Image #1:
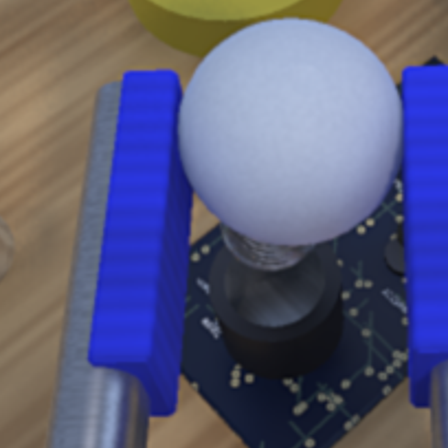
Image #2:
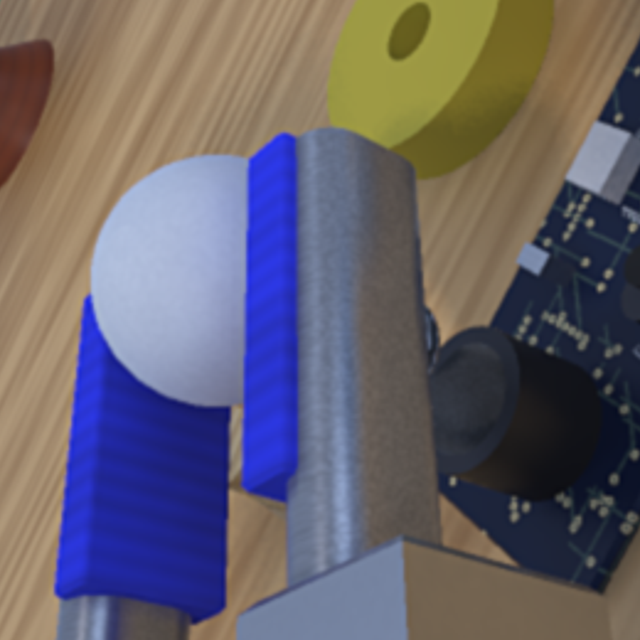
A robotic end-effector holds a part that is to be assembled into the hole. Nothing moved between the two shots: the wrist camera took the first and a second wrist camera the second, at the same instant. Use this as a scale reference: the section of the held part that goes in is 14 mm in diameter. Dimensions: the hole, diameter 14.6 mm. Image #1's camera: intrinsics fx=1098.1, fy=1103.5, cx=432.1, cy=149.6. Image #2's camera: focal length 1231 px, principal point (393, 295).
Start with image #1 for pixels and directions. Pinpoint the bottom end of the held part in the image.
(269, 224)

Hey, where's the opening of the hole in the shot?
(275, 279)

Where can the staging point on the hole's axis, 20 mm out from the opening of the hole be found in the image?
(262, 212)

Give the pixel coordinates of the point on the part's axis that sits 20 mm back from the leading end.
(284, 166)

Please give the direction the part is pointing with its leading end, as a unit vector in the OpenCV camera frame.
[-0.22, 0.41, 0.88]

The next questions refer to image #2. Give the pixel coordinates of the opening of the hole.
(463, 398)

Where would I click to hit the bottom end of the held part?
(396, 351)

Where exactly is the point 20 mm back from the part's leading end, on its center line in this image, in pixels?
(284, 306)

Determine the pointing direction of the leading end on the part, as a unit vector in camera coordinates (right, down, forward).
[0.61, 0.27, 0.74]

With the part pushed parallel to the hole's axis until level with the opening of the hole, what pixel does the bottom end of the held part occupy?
(462, 376)

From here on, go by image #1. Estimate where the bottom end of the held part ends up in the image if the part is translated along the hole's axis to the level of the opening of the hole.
(276, 260)

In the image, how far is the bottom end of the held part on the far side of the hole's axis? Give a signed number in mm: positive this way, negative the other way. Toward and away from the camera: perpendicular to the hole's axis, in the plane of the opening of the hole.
3.0

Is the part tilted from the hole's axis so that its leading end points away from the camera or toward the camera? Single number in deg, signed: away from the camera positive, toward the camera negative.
10

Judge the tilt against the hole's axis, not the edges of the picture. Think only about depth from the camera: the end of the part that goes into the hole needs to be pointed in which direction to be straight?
Toward the camera

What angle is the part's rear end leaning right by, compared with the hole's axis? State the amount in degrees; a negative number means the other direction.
8

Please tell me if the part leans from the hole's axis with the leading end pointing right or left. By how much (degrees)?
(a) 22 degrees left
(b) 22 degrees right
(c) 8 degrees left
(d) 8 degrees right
c

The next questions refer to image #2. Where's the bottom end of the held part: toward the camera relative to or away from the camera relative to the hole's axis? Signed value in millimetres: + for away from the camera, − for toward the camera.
1.8

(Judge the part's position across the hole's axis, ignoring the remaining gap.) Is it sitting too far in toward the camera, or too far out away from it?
Too far out away from it
